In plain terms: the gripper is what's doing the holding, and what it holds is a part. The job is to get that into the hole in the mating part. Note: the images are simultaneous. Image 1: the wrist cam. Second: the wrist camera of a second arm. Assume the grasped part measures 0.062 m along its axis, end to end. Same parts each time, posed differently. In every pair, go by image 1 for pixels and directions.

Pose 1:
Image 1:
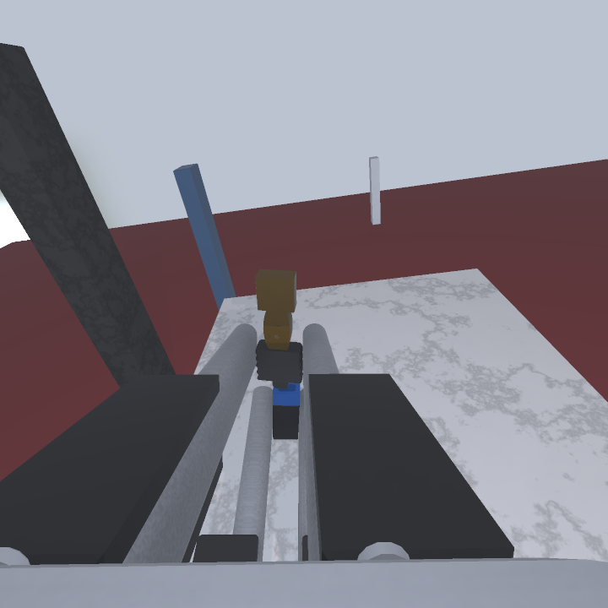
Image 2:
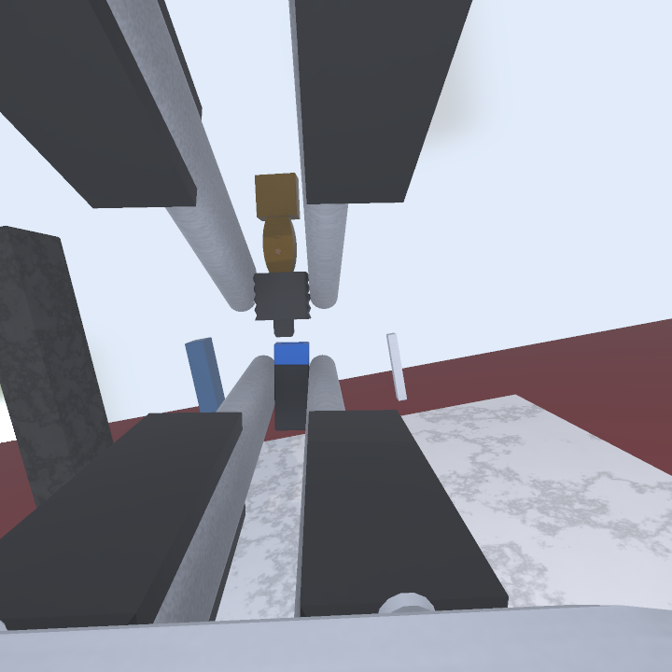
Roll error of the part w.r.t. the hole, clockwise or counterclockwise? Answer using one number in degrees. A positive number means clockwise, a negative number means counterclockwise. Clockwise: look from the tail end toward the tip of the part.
8
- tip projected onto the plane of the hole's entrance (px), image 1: [280, 390]

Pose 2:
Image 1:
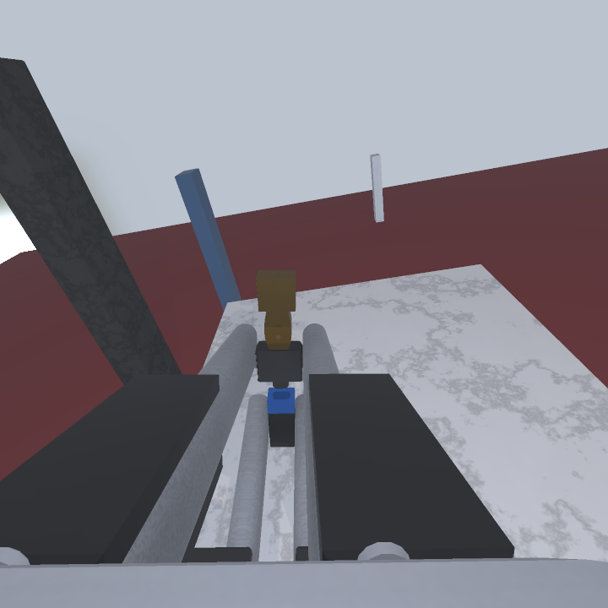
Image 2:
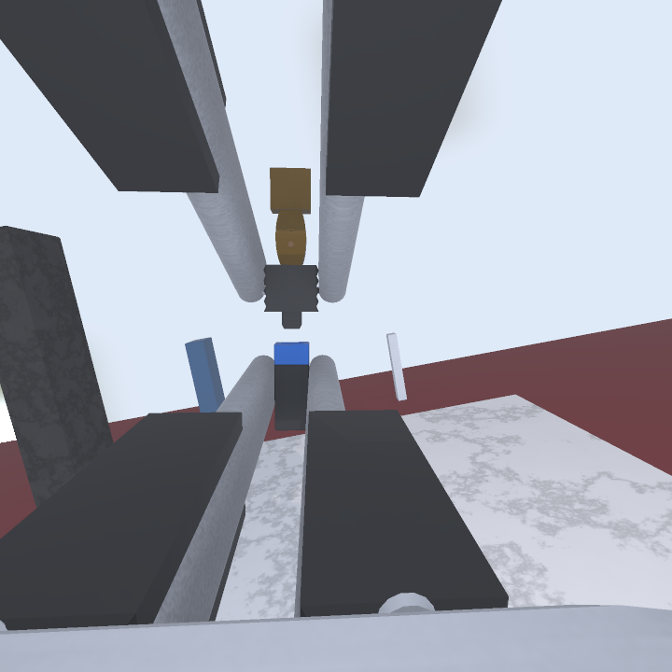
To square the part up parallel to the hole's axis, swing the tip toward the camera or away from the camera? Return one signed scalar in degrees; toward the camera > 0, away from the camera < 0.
0
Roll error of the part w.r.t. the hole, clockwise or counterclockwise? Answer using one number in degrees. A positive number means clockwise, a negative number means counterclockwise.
0
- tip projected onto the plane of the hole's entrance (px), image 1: [281, 394]
